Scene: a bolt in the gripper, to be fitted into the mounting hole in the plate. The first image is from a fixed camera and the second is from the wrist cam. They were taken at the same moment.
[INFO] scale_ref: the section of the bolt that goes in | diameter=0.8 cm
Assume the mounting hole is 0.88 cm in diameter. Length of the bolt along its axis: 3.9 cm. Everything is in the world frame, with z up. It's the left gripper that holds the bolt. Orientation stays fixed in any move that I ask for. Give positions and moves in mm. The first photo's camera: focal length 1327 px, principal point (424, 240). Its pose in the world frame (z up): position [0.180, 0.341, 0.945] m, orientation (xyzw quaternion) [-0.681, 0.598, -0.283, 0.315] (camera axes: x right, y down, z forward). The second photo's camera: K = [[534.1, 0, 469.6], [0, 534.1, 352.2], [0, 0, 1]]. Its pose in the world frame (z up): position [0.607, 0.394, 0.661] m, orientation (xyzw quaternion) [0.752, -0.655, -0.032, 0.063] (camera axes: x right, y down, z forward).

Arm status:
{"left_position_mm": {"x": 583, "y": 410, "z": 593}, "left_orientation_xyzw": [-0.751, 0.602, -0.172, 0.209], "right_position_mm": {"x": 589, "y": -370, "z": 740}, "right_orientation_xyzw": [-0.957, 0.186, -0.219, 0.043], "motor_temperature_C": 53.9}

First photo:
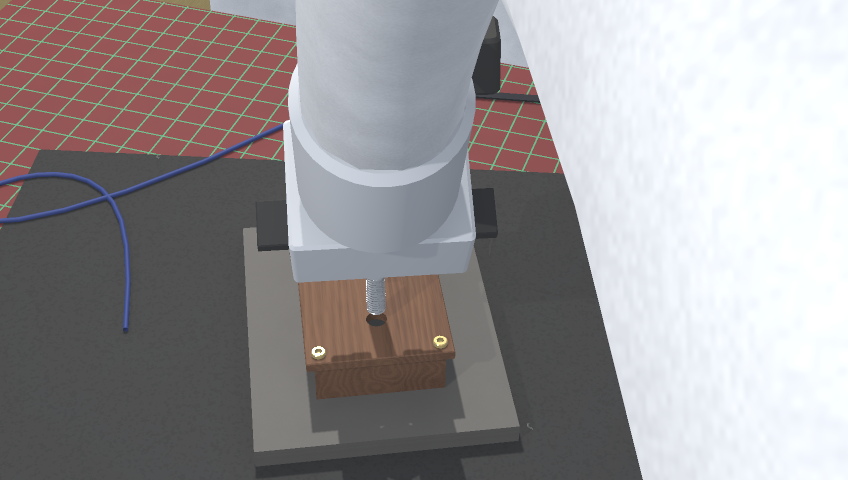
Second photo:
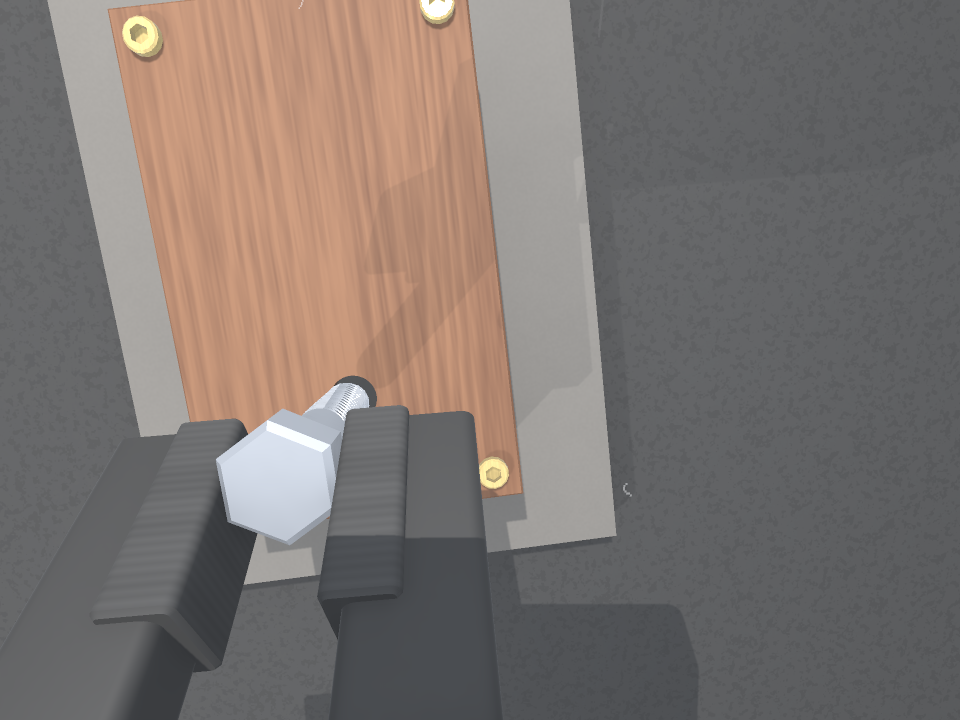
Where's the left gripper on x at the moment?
583
